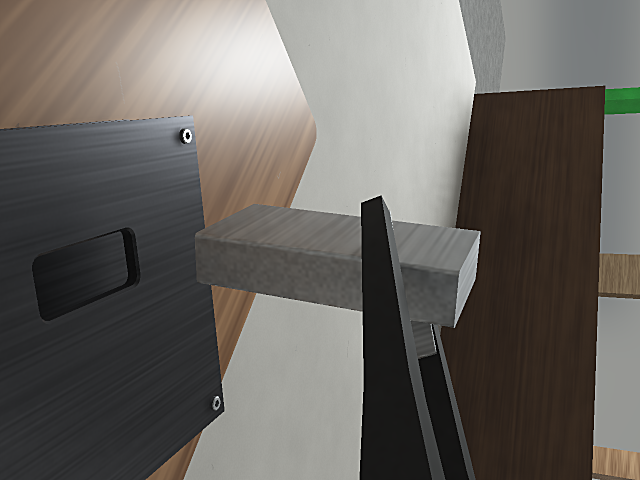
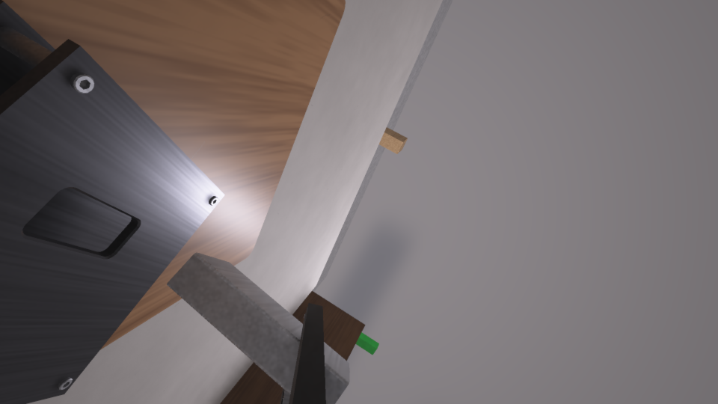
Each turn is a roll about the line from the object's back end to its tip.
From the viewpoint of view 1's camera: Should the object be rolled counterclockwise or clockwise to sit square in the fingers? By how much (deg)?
counterclockwise, 28°
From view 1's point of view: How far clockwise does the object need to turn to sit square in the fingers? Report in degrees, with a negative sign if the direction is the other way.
-28
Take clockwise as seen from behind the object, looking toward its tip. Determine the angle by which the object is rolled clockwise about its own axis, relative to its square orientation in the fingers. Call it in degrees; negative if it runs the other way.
28
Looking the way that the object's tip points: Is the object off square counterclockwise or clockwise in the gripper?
clockwise
